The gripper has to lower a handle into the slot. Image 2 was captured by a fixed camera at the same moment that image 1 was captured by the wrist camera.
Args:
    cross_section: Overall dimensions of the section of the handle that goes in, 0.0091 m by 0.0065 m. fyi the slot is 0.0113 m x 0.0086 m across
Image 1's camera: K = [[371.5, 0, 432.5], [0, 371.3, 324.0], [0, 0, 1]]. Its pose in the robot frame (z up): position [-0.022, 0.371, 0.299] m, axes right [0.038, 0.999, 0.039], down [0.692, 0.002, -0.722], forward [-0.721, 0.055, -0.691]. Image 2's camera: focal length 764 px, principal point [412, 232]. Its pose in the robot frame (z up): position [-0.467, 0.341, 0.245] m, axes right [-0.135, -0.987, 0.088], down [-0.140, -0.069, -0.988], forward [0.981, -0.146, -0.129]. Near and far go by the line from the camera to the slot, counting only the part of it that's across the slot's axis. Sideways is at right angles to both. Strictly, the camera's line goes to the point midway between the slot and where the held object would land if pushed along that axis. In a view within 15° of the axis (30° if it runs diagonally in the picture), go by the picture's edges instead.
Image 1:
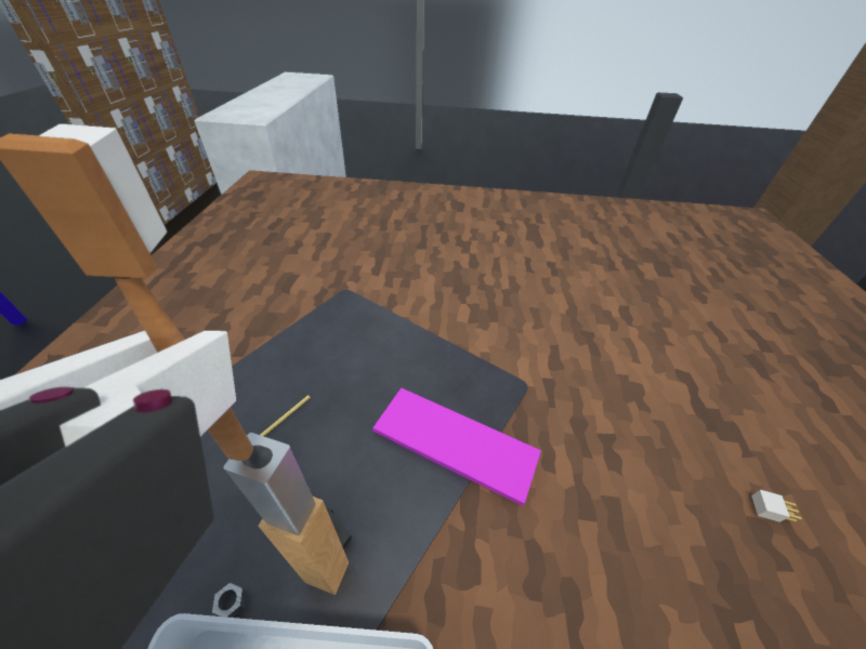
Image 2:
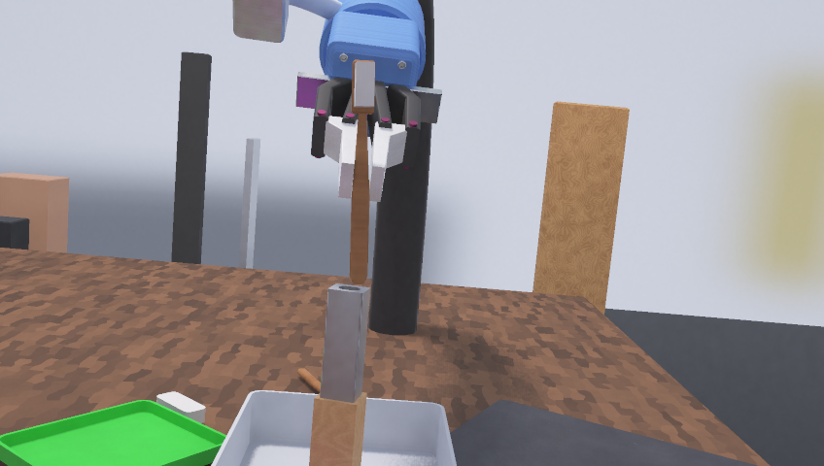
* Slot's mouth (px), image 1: [257, 456]
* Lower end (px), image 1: [242, 455]
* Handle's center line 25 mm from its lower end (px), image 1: [220, 421]
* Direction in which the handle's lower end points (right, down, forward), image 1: [-0.09, 0.69, 0.72]
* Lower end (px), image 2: [358, 283]
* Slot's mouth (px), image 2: [349, 288]
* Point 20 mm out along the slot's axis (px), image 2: [352, 249]
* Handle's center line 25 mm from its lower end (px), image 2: [359, 234]
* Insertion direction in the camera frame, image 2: [-0.09, 0.99, 0.13]
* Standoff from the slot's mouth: 2.4 mm
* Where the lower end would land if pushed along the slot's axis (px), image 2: [358, 288]
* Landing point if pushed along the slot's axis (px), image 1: [244, 458]
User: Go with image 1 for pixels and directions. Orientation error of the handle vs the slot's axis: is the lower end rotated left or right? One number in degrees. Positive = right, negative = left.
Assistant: -0.3
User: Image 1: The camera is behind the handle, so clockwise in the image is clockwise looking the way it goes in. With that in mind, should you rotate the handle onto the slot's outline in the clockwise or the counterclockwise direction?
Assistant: Rotate it in the clockwise direction.
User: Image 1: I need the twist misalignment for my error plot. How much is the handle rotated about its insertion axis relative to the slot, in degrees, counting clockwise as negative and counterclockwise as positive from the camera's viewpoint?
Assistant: 20.1°
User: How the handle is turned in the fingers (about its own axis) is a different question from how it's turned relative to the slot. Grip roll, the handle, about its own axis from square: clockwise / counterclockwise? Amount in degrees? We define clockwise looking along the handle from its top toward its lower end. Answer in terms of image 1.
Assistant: 4.0° counterclockwise
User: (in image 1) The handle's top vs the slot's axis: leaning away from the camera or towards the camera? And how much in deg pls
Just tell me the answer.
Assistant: 4.1° towards
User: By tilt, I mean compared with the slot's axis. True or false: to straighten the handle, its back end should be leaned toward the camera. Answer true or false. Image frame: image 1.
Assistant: false
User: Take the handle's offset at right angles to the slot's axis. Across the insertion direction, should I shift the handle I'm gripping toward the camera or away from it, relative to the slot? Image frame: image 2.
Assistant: I should shift it toward the camera.
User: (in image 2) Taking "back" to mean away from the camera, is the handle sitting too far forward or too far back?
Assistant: too far back
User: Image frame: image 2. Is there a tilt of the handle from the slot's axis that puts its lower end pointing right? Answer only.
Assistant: Yes
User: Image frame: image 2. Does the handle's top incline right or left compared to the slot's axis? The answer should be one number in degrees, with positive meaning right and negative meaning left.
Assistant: -3.1
